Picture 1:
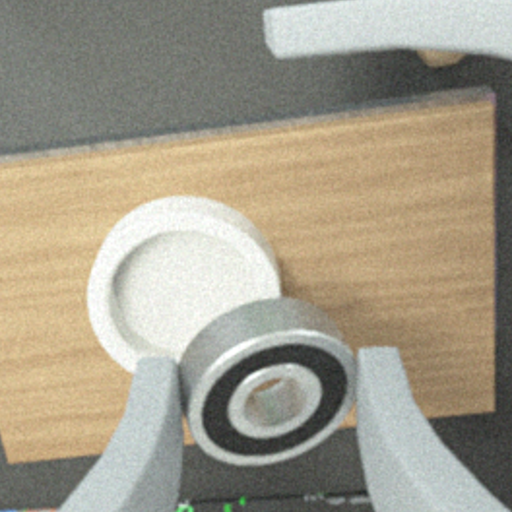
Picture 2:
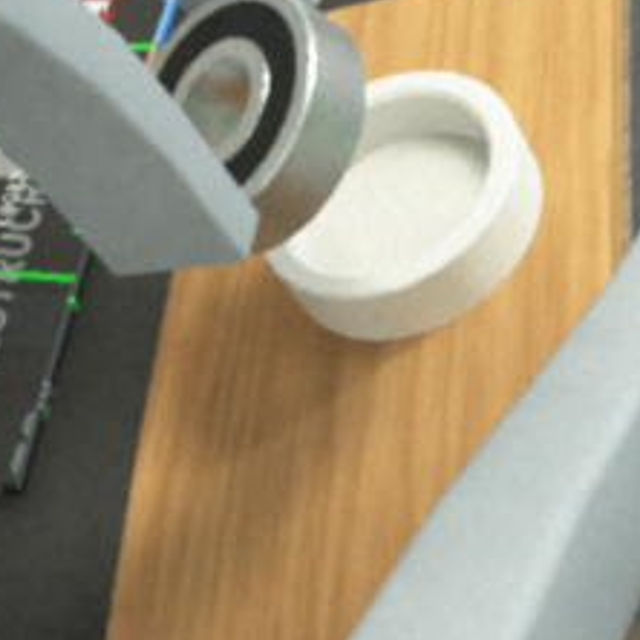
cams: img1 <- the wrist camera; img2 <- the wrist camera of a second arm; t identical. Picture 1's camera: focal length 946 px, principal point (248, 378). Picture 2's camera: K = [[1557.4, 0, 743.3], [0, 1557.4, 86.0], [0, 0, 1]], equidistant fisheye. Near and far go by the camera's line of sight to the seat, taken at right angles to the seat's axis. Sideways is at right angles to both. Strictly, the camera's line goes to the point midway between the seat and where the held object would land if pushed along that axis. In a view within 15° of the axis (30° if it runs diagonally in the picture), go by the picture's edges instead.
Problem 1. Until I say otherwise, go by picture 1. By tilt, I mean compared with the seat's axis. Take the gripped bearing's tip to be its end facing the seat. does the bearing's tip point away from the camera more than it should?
no
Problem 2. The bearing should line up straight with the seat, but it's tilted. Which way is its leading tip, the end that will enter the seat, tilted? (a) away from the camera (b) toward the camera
b
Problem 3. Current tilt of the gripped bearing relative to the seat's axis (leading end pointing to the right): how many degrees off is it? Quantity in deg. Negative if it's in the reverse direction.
-17
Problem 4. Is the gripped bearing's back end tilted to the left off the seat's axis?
No
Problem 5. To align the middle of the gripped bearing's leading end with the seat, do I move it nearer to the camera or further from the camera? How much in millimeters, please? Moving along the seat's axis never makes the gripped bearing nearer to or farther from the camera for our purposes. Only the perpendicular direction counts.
Further, 1.8 mm
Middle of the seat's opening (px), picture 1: (184, 306)
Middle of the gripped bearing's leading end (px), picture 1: (259, 367)
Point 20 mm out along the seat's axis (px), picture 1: (178, 355)
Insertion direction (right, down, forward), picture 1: [0.00, -0.49, 0.87]
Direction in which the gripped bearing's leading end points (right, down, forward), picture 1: [-0.28, -0.65, 0.70]
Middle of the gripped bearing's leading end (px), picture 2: (268, 132)
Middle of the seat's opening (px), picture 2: (382, 178)
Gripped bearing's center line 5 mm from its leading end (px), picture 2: (237, 116)
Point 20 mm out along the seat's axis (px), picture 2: (315, 75)
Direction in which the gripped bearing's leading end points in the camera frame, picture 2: [0.46, 0.37, 0.80]
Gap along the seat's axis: 26.2 mm
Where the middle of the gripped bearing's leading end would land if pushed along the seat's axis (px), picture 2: (365, 267)
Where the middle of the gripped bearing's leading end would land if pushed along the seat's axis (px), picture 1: (258, 301)
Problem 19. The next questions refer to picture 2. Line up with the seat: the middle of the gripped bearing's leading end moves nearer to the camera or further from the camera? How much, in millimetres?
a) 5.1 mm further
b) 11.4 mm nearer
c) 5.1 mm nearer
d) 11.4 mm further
d
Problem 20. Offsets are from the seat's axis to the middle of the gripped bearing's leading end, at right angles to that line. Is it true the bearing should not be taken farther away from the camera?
No
